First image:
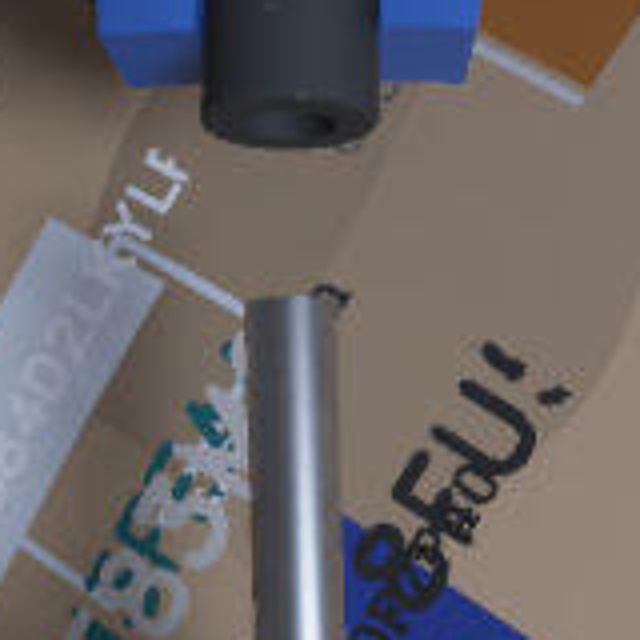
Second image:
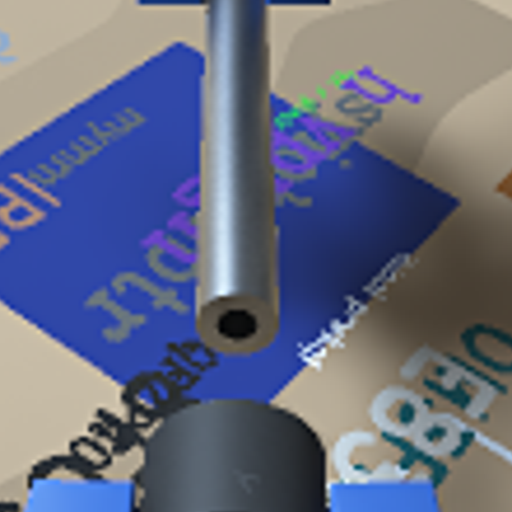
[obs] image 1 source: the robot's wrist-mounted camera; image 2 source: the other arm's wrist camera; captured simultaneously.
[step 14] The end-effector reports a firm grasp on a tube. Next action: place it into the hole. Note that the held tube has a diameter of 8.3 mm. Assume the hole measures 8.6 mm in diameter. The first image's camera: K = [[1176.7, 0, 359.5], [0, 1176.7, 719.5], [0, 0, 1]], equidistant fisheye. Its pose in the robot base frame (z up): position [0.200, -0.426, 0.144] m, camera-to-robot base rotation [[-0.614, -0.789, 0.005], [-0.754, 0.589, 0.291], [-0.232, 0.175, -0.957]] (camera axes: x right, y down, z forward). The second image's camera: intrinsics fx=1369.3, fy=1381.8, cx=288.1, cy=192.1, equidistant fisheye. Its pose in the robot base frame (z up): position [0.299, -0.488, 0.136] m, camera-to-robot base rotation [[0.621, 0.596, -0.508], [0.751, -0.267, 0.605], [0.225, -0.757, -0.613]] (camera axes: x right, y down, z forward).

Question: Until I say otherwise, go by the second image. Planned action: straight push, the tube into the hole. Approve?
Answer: Yes. It's lined up and straight, so slide it straight in.
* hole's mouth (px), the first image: (290, 125)
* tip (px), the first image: (290, 302)
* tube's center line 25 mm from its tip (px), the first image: (297, 575)
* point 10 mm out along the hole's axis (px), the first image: (289, 227)
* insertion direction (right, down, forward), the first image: [0.00, -0.98, -0.18]
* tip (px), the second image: (237, 324)
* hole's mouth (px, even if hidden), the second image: (235, 457)
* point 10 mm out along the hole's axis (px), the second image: (236, 376)
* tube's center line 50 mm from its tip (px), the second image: (236, 56)
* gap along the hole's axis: 17.0 mm
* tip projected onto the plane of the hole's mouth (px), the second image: (234, 457)
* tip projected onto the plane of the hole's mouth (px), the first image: (290, 125)
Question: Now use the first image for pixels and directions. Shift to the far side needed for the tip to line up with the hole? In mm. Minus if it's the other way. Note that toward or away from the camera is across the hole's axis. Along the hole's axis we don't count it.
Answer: -0.1
